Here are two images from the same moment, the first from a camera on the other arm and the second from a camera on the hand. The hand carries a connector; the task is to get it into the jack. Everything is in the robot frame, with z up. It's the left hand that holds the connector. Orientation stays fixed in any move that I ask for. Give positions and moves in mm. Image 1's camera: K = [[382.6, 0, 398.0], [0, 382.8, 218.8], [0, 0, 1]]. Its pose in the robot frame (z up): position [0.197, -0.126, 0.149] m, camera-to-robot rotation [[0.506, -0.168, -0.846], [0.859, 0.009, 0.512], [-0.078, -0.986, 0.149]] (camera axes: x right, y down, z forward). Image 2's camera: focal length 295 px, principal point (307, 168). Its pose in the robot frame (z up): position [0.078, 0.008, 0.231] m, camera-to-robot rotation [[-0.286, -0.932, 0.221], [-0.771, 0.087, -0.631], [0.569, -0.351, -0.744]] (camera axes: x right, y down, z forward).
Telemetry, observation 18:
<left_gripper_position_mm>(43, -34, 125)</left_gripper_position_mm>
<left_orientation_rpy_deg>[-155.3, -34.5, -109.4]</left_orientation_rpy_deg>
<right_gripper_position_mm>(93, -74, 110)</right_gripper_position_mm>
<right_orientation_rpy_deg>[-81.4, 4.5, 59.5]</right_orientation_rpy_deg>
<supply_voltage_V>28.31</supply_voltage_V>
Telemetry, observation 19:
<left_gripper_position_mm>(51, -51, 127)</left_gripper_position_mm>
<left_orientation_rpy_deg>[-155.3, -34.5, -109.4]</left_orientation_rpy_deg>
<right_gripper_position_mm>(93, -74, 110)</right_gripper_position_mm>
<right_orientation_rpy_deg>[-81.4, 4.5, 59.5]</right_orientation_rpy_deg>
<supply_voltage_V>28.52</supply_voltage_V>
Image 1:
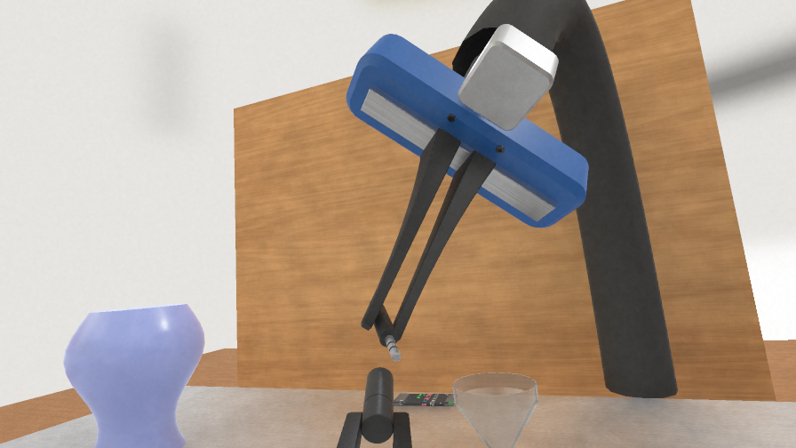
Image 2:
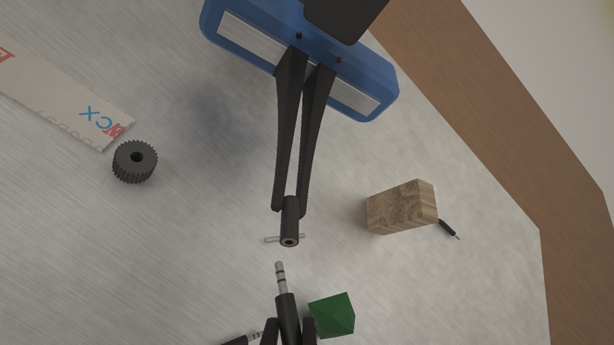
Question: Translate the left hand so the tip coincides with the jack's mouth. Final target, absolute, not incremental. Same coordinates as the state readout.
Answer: (57, -61, 123)
